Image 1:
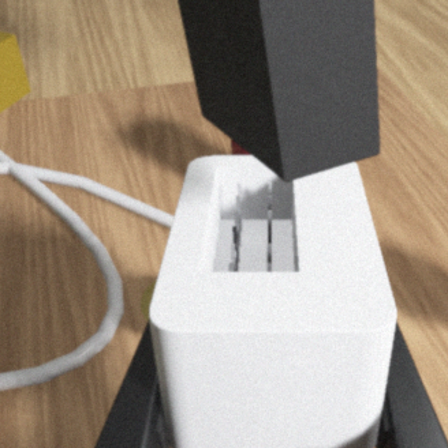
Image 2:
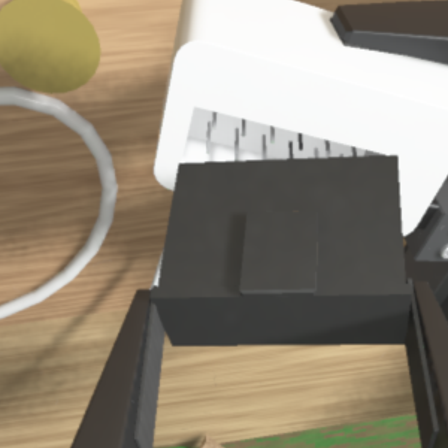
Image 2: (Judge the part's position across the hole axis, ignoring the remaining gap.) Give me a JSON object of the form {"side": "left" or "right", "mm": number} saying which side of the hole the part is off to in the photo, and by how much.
{"side": "right", "mm": 1.2}
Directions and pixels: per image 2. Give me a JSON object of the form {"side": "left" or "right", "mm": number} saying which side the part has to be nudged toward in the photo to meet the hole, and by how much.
{"side": "left", "mm": 1.2}
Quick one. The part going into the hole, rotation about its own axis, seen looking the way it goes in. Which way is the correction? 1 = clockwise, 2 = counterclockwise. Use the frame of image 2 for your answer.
1
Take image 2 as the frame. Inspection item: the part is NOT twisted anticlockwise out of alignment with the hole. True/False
False
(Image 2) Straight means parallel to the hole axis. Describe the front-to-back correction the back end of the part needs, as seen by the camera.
Leaning toward the camera
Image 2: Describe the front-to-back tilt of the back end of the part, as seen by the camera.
Leaning away from the camera
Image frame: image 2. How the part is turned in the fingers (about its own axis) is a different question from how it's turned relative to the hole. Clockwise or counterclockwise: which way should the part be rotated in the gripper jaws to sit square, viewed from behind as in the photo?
Clockwise
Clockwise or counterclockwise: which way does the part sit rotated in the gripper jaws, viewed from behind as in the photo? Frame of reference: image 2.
Counterclockwise
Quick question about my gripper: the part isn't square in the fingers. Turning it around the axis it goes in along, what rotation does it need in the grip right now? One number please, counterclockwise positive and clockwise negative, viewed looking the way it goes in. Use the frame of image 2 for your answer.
-4°
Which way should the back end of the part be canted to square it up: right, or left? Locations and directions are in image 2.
It should be canted right.
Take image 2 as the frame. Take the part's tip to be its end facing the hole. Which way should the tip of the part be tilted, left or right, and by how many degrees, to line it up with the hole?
Left, 4 degrees
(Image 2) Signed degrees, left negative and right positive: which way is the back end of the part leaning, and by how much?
-4°
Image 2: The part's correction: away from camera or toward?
Away from the camera.
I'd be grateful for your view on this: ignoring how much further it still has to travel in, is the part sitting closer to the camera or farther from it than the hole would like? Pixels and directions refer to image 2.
closer
